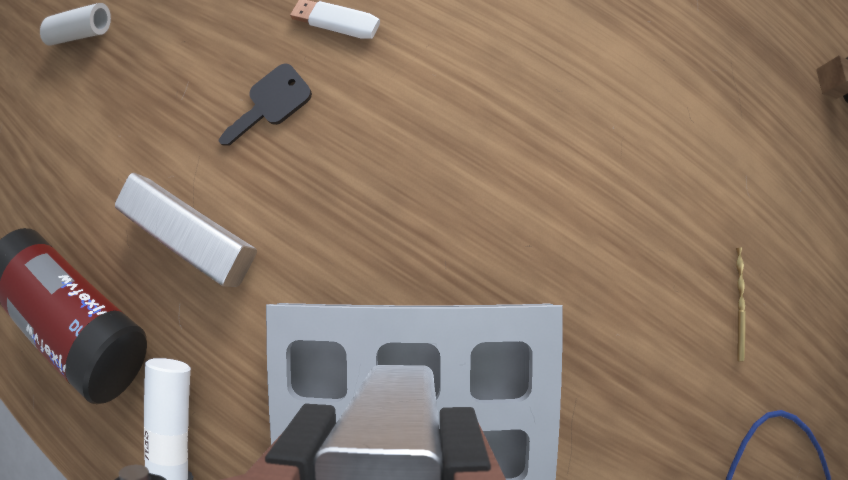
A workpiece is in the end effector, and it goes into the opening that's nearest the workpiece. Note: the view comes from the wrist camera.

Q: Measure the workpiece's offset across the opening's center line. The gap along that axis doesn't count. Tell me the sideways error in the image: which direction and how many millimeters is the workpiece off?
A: Left, 1.0 mm

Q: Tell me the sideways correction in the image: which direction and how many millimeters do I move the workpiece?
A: Right, 1.0 mm
